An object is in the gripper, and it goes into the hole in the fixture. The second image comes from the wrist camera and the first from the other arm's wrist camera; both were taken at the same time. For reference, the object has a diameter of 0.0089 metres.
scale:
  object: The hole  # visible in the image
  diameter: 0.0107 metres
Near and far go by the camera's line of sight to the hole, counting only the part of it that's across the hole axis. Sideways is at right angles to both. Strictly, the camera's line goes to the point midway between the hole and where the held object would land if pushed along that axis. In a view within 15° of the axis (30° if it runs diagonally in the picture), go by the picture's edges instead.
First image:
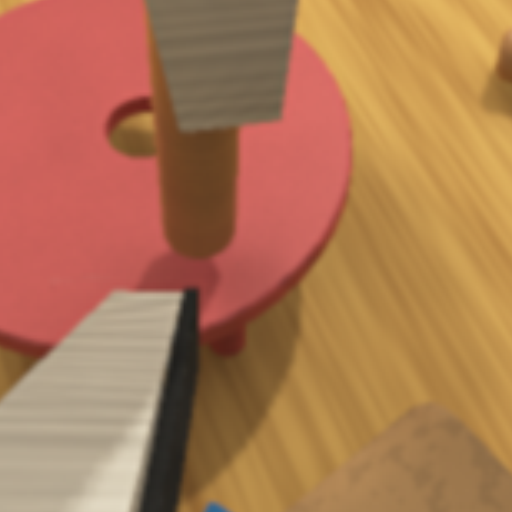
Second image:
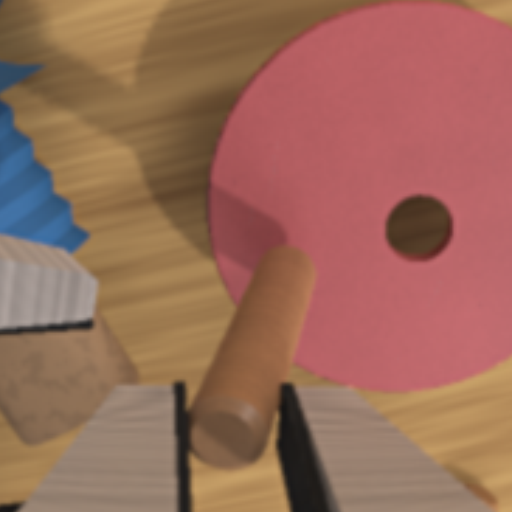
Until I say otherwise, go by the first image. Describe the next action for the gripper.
Tilt the object's rear end 9° away from the camera, pivoting on its tip. Move the object 5 mm left and 20 mm away from the camera. Then guide it straight in.
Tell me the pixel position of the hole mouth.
[144, 126]
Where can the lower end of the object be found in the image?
[199, 228]
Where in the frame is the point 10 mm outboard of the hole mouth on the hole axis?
[138, 76]
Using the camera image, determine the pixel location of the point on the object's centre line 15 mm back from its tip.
[198, 169]
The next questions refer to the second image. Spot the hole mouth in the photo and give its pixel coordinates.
[419, 228]
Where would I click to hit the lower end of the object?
[286, 271]
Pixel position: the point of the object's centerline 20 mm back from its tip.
[267, 324]
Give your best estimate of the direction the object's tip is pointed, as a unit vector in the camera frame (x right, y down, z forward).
[0.25, -0.24, 0.94]
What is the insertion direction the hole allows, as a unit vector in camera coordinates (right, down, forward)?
[0.08, -0.22, 0.97]
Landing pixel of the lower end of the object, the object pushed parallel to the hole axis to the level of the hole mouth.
[285, 262]
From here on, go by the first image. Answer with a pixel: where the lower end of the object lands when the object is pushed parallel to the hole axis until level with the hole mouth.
[201, 248]
